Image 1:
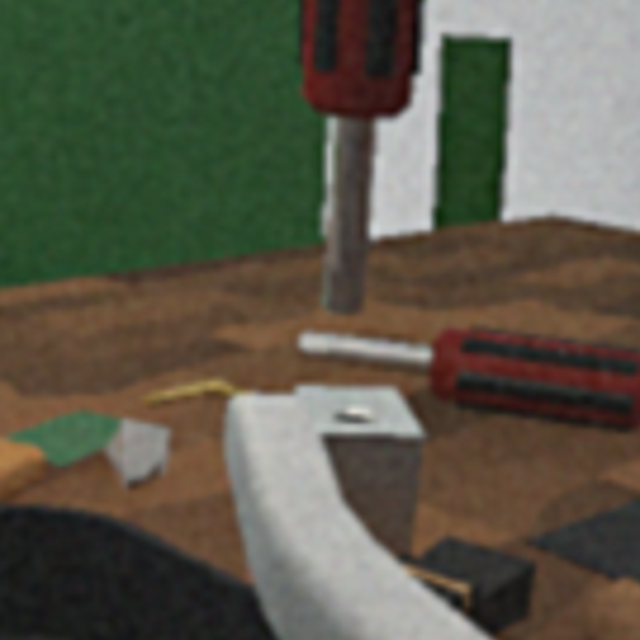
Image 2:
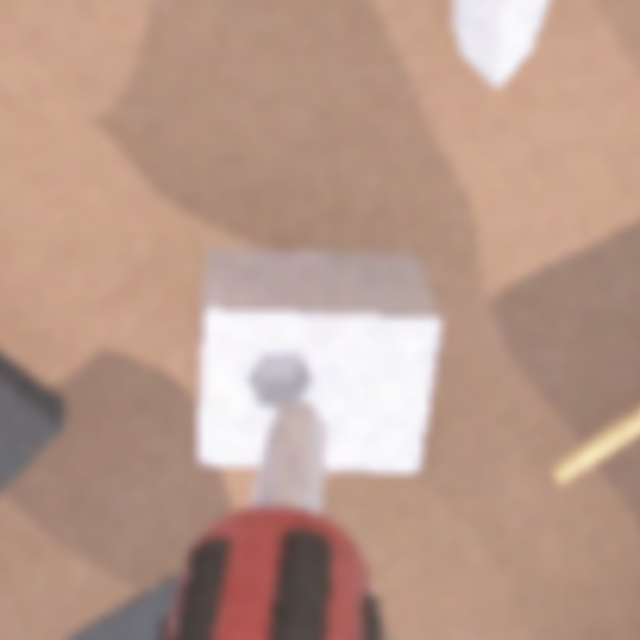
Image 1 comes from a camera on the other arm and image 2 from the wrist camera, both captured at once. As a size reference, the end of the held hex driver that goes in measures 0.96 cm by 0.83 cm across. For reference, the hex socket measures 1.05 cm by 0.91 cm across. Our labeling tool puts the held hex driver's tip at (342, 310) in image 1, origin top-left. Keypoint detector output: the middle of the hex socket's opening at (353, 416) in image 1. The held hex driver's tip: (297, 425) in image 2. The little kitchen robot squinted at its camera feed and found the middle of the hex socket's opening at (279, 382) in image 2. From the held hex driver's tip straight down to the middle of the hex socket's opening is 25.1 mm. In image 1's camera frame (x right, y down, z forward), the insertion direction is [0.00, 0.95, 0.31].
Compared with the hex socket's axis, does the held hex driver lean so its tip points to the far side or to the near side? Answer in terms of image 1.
far side
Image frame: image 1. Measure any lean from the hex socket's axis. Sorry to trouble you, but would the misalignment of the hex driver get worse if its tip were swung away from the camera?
Yes
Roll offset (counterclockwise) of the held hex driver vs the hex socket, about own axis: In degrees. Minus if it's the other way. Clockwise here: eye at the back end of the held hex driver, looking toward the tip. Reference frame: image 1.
5
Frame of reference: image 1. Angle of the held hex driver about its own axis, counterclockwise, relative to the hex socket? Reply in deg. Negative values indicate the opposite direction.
5
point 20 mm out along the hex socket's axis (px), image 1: (358, 333)
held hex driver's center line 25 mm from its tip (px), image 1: (350, 205)
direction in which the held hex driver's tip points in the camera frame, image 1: [0.01, 0.91, 0.41]
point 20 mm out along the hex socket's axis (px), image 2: (284, 435)
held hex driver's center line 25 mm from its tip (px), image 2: (287, 503)
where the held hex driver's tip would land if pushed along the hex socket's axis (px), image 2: (290, 359)
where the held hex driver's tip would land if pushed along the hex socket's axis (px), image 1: (335, 414)
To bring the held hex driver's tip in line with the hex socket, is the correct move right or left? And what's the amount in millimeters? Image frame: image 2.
2 mm left
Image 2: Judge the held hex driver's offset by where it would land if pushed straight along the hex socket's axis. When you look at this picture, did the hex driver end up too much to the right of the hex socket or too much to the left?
right
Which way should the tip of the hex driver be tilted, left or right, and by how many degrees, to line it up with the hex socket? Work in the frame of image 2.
Left, 6 degrees
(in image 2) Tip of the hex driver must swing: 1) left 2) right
1
